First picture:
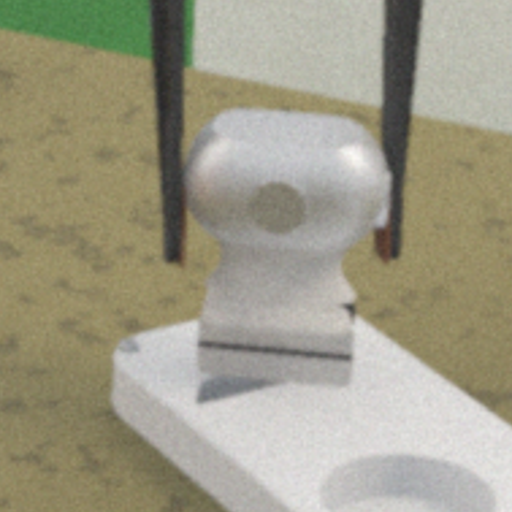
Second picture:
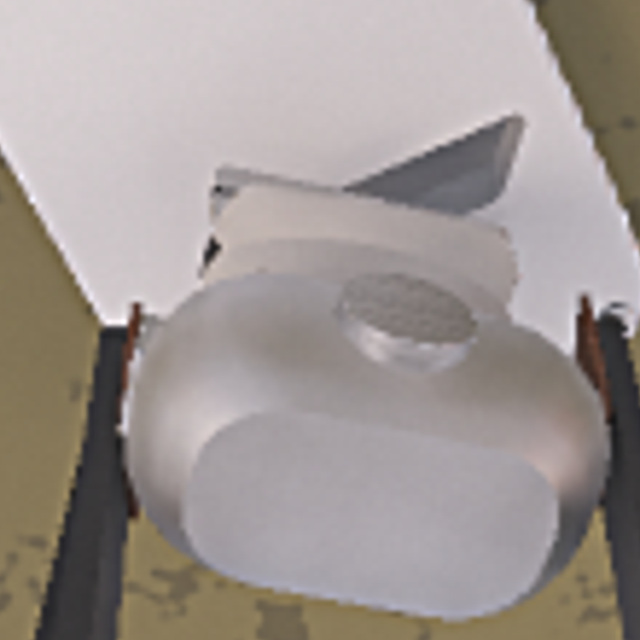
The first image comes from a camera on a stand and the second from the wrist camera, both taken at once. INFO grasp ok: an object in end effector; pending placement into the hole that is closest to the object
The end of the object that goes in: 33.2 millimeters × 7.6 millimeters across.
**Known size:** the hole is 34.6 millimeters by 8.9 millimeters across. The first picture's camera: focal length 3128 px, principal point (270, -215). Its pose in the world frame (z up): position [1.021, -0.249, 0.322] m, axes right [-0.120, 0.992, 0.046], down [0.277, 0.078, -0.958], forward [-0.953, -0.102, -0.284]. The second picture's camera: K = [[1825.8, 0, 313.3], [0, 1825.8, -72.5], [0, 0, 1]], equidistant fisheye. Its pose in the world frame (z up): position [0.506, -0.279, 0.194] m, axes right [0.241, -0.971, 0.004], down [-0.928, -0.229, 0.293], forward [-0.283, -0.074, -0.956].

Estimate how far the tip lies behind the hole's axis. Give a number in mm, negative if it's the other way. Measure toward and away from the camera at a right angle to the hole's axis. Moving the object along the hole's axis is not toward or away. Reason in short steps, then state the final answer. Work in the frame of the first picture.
The first picture: tip at (275, 373), hole at (257, 378)
The second picture: tip at (355, 223), hole at (392, 206)
Let g be the gap along the axis, d the offset away from the first picture's camera, and s the offset to the right in the first picture
s ≈ 3.8 mm
In the first picture it looks 1.4 mm out along the axis: 0.89 g + 0.46 d = 1.4
In the second picture it looks 1.5 mm out along the axis: 0.44 g + 0.87 d - 0.22 s = 1.5
Solving: g = 0.3 mm, d = 2.6 mm
So: 2.6
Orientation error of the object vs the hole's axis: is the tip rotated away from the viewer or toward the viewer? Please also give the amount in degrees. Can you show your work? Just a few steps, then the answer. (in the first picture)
Tip at (275, 373)
50 mm back along its center line: (286, 156)
If it were straight, that would be at (286, 156)
The difference has a component of 0.0 px away from the viewer
At about 1.91 px/mm, that's 0.0 / 1.91 = 0.0 mm
Its tail end leans asin(0.0 / 50) = 0° that way
So: 0 degrees
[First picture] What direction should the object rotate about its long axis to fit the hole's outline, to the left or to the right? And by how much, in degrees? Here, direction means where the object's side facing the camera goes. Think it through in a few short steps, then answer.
Across its tip, its midline runs from (203, 366) to (347, 379)
Matched to the hole, that would run from (213, 388) to (335, 357)
So it's rolled about 39° to the left
So: 39 degrees right
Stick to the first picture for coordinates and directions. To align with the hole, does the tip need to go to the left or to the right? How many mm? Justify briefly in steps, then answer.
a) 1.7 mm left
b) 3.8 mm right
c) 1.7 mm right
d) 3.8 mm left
Tip at (275, 373), hole at (257, 378)
Gap along the axis ≈ 0.3 mm
Pushed straight in, it lands at (275, 374)
Its miss has a component of 17.7 px to the right
Scale that way ≈ 4.7 px/mm
Offset = 17.7 / 4.7 = 3.8 mm
So: d
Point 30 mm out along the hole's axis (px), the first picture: (263, 249)
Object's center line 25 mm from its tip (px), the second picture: (361, 335)
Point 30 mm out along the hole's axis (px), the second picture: (406, 342)
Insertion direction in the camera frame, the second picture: [0.00, -0.29, 0.96]
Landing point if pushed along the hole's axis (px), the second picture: (355, 222)
